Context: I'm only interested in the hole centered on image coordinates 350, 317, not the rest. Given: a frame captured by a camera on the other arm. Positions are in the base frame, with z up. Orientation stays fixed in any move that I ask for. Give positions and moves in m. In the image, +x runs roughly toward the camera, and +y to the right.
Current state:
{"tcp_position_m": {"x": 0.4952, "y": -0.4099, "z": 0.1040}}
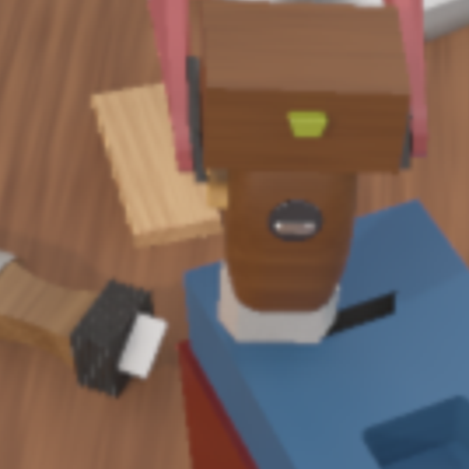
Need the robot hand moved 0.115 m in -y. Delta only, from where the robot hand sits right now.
{"x": 0.0000, "y": -0.1150, "z": 0.0000}

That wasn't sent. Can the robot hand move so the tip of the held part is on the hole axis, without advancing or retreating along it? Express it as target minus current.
{"x": -0.0082, "y": 0.0114, "z": 0.0000}
